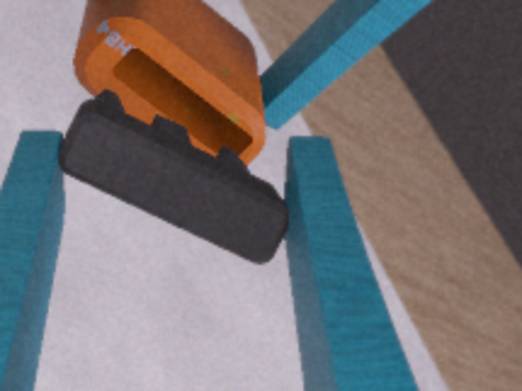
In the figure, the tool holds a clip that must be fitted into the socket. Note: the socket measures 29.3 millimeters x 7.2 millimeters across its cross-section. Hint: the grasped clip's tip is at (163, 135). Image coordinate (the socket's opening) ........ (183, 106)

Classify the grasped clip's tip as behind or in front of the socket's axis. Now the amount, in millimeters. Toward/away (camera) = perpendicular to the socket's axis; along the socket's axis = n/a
in front, 0.5 mm

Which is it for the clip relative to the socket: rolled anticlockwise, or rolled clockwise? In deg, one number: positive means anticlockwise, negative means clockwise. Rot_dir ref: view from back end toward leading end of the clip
14

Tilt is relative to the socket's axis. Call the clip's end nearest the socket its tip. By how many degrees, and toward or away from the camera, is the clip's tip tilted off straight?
20 degrees, away from the camera.

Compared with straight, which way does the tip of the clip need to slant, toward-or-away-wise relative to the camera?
Toward the camera

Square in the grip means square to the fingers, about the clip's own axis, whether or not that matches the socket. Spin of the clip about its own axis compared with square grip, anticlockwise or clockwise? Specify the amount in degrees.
clockwise, 25°

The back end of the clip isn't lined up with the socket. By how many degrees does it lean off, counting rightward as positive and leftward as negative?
+3°

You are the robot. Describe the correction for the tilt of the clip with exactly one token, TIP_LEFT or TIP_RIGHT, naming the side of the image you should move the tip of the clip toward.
TIP_RIGHT

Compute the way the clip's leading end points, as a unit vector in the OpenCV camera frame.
[-0.06, -0.09, 0.99]

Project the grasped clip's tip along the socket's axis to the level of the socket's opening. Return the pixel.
(164, 103)

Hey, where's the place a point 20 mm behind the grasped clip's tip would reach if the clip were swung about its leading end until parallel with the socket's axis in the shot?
(160, 199)

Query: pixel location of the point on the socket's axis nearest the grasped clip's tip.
(182, 138)
